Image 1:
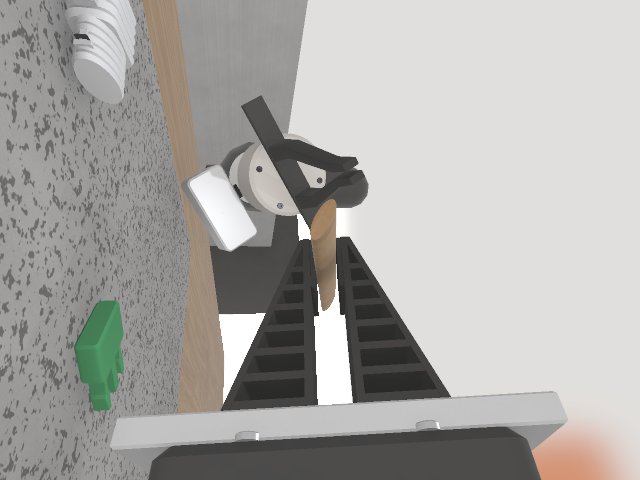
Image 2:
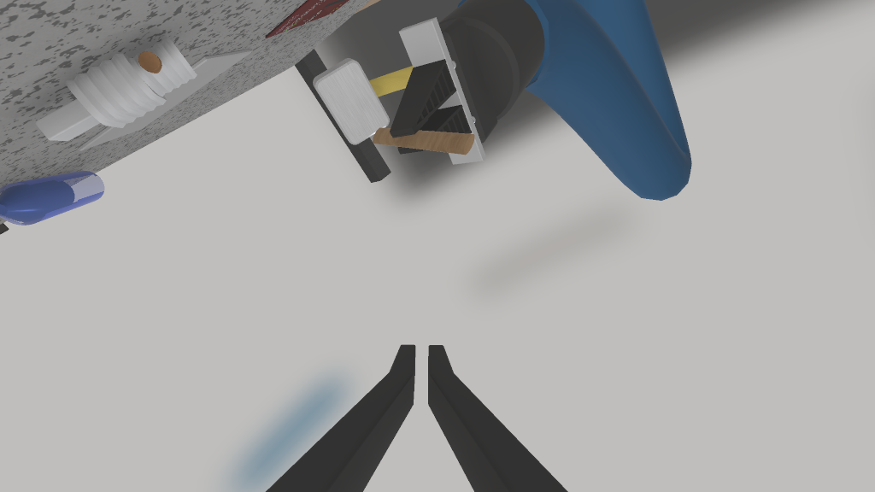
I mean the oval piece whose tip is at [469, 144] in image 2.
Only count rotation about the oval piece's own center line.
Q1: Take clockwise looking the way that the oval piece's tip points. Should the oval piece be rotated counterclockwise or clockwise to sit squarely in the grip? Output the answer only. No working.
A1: counterclockwise
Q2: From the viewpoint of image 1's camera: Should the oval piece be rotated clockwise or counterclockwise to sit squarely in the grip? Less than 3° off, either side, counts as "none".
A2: counterclockwise
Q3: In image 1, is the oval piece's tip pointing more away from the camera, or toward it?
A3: away
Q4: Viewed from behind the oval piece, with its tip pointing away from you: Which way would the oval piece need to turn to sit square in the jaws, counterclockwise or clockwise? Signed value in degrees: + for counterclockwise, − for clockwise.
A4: 29
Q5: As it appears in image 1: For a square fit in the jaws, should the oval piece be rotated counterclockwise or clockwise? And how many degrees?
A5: counterclockwise, 29°
